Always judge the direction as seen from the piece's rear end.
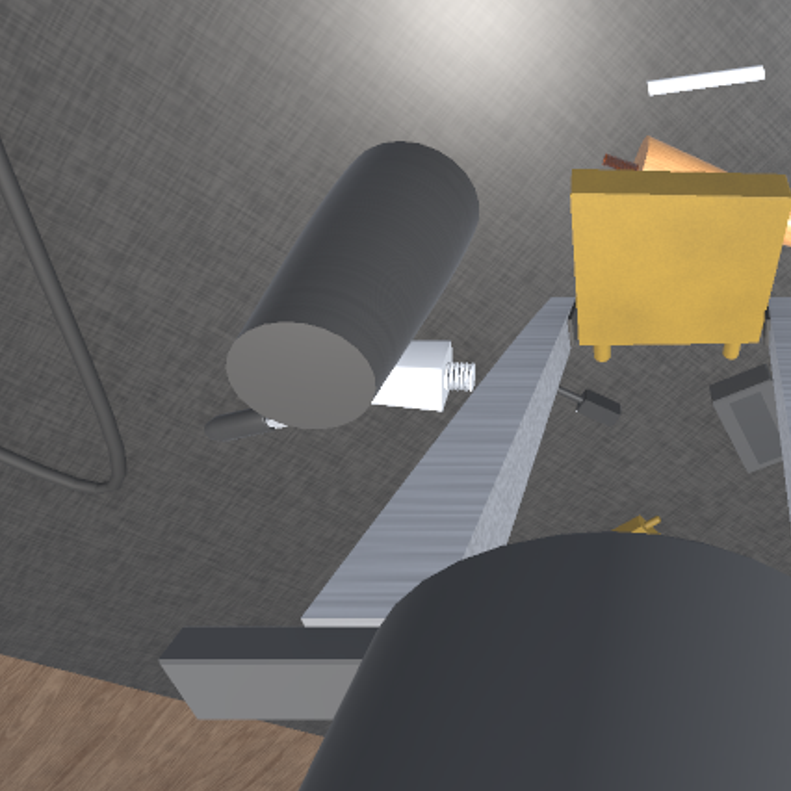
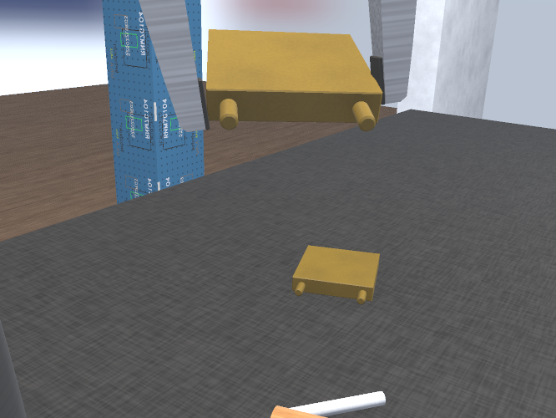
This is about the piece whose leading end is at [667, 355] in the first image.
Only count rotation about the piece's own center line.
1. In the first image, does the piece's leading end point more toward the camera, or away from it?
away

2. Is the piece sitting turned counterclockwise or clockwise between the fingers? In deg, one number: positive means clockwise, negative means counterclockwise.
-7
